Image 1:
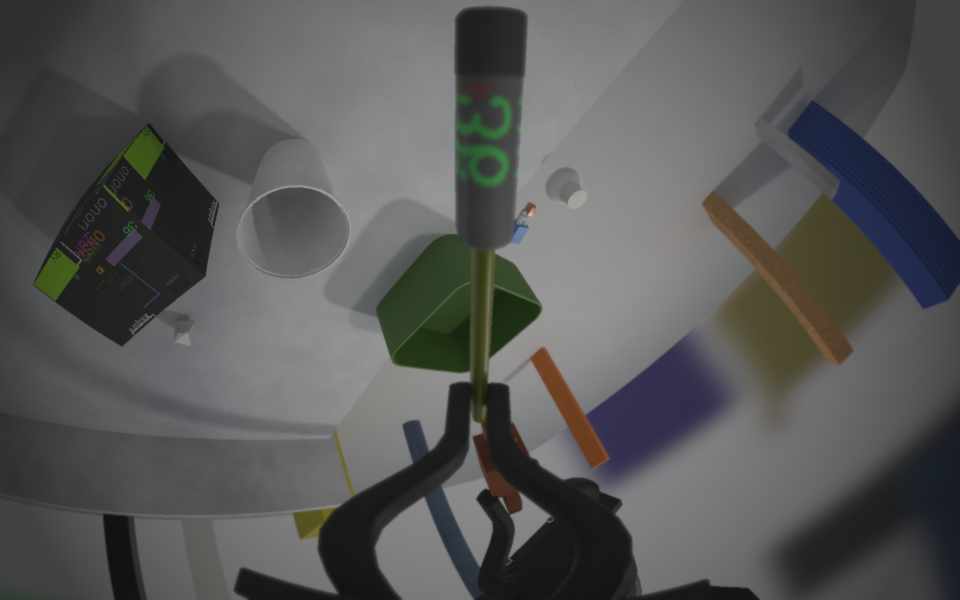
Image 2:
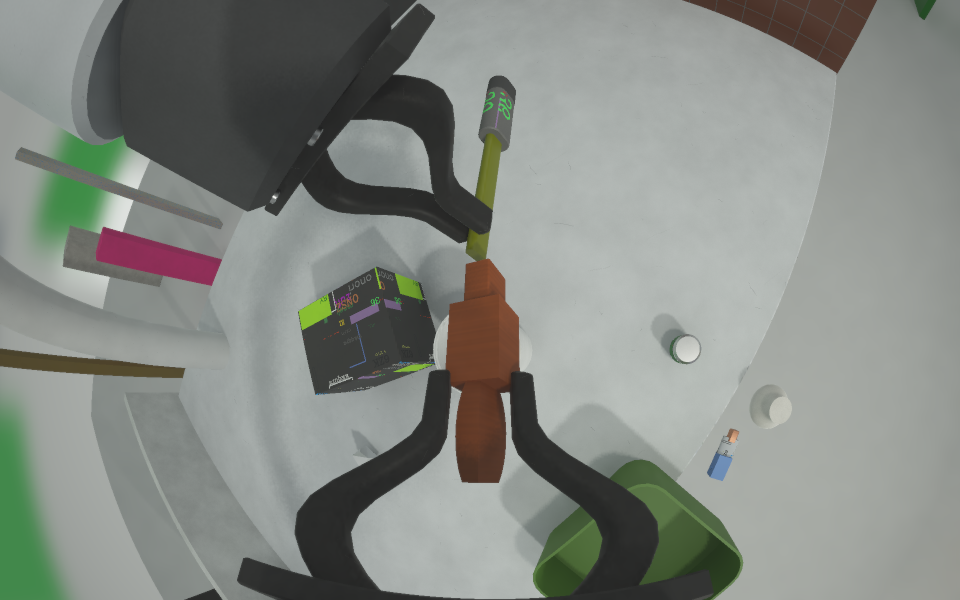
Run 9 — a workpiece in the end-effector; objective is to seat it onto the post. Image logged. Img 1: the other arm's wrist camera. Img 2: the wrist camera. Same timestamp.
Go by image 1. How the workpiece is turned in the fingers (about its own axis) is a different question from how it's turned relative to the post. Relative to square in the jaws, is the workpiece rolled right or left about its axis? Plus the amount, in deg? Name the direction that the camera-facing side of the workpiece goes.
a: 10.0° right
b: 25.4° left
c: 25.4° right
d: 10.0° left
b
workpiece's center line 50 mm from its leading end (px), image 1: (507, 487)
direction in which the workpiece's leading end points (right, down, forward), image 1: [-0.12, -0.80, -0.58]
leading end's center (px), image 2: (486, 271)

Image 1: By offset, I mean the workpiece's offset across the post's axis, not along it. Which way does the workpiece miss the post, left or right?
right

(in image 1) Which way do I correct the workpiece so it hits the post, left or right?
left
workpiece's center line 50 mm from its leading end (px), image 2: (482, 424)
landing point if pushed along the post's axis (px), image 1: (498, 410)
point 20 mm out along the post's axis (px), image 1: (476, 443)
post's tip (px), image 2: (475, 256)
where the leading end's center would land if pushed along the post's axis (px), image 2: (488, 251)
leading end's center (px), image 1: (497, 424)

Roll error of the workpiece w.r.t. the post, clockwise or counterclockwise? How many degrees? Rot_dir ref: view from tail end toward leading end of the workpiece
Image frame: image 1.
clockwise, 9.0°

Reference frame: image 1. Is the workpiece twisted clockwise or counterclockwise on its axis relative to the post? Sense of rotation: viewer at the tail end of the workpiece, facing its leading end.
clockwise

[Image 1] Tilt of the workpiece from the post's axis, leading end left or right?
left

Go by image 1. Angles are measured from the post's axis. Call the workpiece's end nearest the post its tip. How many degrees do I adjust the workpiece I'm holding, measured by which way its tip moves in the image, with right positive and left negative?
8.5°
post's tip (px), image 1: (477, 410)
